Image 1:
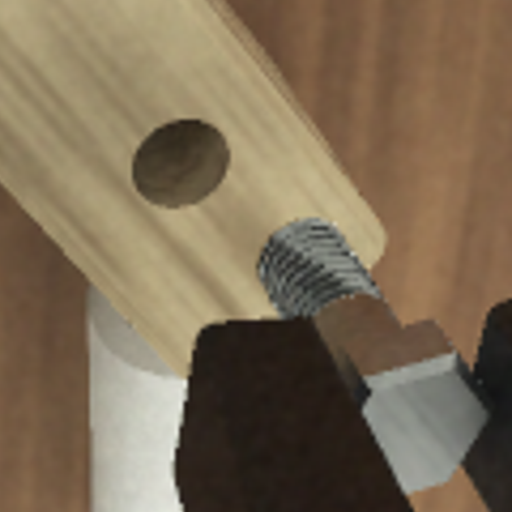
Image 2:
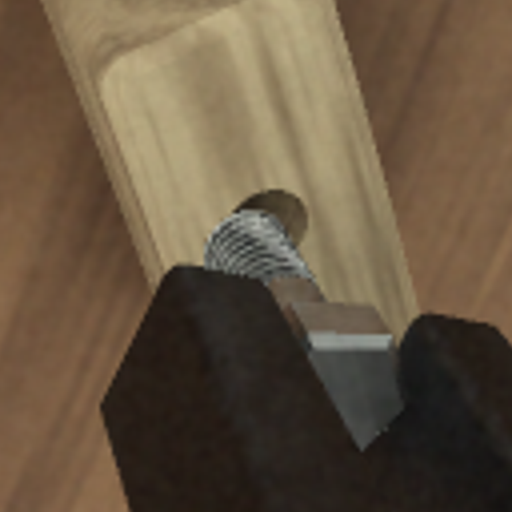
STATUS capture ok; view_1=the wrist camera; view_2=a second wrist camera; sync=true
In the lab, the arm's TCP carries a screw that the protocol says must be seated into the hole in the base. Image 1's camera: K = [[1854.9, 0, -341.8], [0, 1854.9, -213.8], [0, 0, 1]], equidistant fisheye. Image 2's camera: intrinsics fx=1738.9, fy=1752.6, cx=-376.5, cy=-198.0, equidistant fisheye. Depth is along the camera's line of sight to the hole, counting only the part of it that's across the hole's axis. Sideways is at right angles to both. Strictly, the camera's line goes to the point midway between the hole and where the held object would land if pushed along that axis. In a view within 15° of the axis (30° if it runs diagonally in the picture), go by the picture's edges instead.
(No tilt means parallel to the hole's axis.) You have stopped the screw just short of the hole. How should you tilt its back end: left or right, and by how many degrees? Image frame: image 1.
Left, 1.5°
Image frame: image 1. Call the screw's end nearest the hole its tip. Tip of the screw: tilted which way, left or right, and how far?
1.5° to the left
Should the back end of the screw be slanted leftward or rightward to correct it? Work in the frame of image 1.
It should be slanted leftward.
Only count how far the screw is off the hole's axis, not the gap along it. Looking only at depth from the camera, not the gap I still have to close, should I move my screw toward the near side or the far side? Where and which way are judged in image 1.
Toward the near side.
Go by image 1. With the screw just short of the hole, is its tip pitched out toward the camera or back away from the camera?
Out toward the camera
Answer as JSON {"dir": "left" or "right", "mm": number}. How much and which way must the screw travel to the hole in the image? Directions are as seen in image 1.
{"dir": "left", "mm": 5.1}
